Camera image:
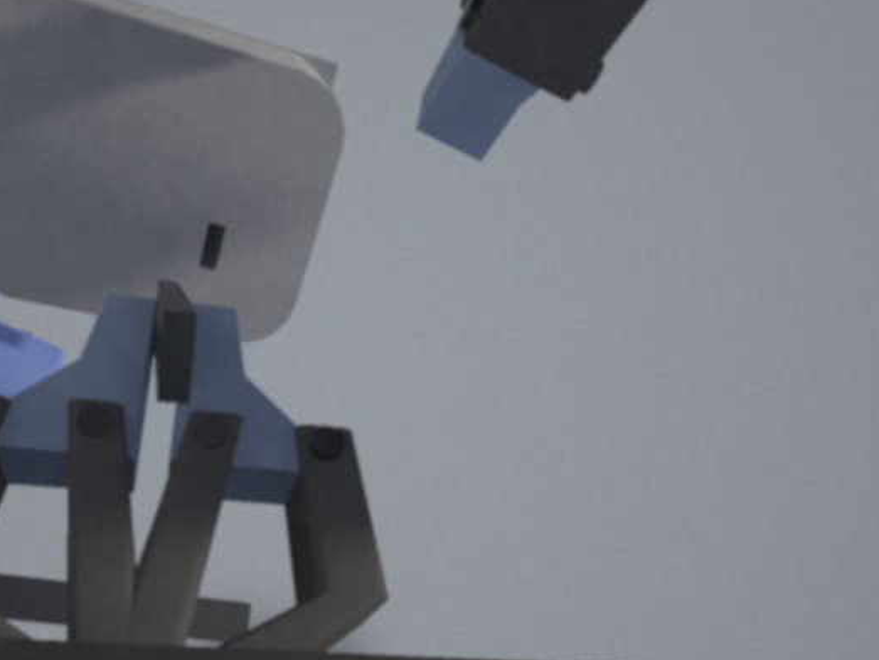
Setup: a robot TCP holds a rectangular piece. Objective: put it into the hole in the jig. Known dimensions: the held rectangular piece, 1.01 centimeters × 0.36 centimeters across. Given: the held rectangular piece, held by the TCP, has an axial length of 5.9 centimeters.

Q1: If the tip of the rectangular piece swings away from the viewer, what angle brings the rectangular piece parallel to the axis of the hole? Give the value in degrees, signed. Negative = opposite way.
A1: -20
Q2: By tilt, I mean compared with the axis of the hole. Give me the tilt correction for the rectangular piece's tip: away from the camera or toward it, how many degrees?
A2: Toward the camera, 20°
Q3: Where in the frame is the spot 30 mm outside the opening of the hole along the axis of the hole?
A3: (210, 306)
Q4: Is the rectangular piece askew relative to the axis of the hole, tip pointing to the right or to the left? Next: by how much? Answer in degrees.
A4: 3° left
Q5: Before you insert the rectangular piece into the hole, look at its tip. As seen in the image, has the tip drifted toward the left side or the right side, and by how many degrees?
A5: The left side, 3 degrees
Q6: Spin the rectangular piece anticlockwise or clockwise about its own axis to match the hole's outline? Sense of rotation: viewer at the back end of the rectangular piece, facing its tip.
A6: clockwise
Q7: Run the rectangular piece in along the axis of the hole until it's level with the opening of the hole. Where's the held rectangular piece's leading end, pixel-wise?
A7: (172, 260)
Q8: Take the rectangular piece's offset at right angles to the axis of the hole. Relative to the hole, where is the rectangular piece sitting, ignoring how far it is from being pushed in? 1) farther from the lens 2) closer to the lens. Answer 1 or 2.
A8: 1
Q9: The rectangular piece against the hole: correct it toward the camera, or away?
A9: toward the camera
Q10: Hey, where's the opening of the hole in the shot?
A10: (212, 247)
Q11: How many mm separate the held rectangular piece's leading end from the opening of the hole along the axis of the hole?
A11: 23.7 mm
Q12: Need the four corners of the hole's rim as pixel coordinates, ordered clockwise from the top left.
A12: (208, 222), (226, 226), (215, 271), (198, 267)
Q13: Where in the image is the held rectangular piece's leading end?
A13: (165, 307)
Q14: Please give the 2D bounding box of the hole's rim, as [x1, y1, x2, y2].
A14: [198, 222, 226, 271]
